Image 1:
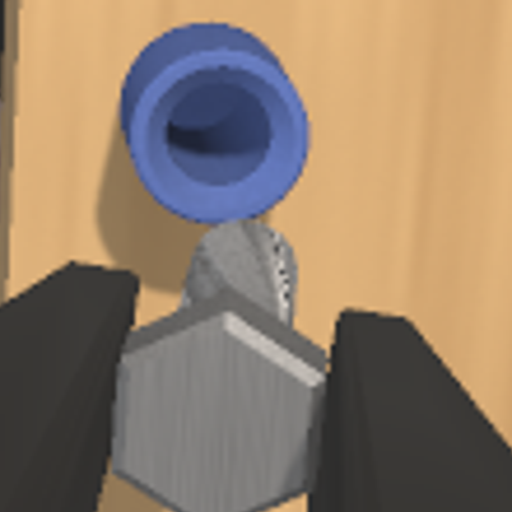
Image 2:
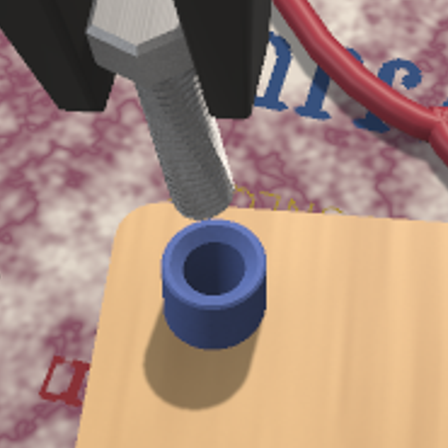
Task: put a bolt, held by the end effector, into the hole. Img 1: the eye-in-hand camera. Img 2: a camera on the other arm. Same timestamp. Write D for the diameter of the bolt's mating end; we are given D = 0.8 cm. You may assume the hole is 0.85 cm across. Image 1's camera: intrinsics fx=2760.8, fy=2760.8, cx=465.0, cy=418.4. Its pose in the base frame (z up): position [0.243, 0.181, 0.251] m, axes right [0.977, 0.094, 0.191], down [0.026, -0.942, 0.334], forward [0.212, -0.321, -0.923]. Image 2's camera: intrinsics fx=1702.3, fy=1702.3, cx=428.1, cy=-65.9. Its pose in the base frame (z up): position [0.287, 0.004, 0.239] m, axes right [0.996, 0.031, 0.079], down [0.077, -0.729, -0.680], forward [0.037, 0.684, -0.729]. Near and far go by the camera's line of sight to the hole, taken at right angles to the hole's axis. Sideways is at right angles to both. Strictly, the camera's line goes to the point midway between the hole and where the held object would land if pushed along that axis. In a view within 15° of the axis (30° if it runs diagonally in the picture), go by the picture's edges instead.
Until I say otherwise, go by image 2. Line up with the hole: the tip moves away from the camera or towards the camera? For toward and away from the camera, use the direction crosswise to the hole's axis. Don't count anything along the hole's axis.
Away
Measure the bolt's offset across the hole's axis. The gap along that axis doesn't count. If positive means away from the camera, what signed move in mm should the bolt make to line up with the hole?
+4.2 mm
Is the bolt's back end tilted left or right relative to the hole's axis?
Left
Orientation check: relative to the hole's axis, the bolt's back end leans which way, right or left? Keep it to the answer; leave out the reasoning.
Left
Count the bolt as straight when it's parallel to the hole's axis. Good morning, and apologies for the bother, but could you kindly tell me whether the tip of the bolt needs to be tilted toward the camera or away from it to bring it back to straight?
Away
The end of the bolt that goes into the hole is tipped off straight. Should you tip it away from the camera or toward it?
away
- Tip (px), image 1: (243, 270)
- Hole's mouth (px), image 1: (220, 139)
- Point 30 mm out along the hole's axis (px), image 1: (268, 243)
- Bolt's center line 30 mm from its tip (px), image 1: (222, 396)
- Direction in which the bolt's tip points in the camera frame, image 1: [-0.03, -0.31, 0.95]
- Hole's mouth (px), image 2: (214, 261)
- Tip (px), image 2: (203, 195)
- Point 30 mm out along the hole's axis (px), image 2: (211, 130)
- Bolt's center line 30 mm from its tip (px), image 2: (156, 40)
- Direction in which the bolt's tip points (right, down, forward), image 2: [0.08, 0.69, 0.72]
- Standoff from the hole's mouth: 22.1 mm
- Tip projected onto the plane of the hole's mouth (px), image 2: (206, 289)
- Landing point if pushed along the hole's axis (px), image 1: (211, 191)
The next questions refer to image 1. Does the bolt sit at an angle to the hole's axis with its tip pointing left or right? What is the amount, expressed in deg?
Right, 8 degrees
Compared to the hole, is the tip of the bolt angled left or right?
Right.
